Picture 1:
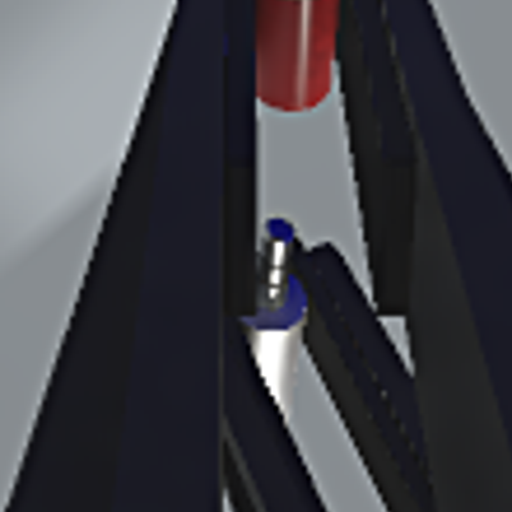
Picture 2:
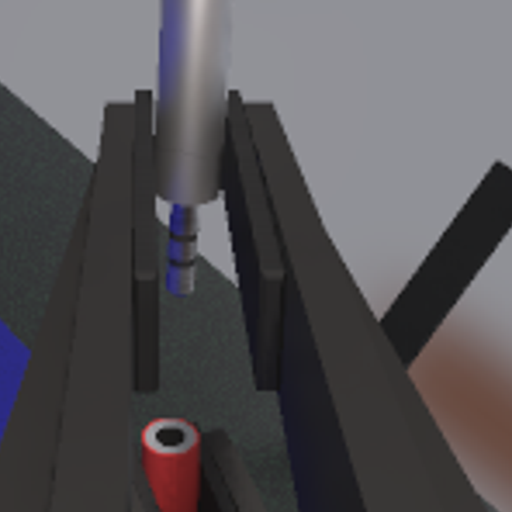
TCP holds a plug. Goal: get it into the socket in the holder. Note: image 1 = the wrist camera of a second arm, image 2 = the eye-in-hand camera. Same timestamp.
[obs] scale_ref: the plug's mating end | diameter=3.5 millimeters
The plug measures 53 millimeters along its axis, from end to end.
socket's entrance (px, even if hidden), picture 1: [290, 79]
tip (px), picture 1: [278, 228]
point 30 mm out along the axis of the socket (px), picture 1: [282, 253]
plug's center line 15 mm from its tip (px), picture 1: [269, 304]
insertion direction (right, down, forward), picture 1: [0.00, -0.70, -0.71]
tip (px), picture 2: [179, 290]
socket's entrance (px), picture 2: [170, 436]
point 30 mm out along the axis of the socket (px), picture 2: [171, 239]
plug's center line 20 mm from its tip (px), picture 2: [189, 144]
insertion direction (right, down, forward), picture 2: [0.00, 0.94, 0.35]
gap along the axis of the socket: 23 mm
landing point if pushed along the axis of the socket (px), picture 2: [178, 441]
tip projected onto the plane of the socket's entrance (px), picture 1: [284, 89]
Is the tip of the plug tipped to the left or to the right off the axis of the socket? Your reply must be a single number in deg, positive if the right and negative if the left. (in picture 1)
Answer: 2
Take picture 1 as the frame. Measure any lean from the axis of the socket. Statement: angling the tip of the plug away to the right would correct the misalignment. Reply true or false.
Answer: false
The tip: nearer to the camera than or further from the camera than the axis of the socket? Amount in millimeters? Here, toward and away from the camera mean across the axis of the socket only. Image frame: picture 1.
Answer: 1 mm nearer
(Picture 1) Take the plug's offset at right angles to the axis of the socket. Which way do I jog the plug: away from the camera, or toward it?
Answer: away
